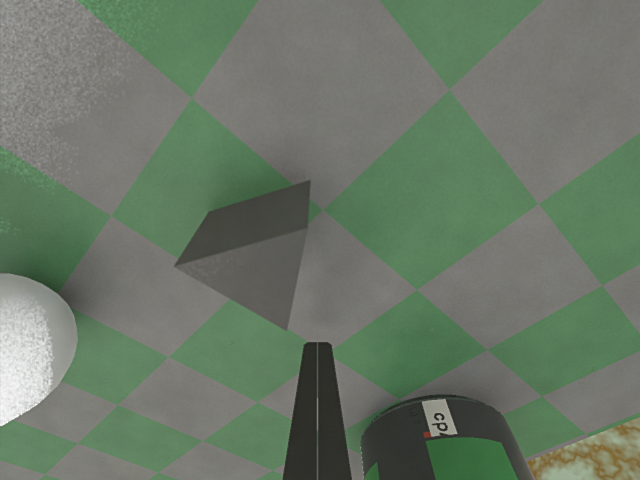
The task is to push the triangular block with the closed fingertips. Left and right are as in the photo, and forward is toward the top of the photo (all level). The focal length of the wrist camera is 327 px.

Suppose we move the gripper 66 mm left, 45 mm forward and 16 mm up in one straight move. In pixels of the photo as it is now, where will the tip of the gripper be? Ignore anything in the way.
(67, 279)

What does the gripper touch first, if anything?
Nothing

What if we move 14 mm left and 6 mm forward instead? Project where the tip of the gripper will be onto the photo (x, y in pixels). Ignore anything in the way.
(280, 336)
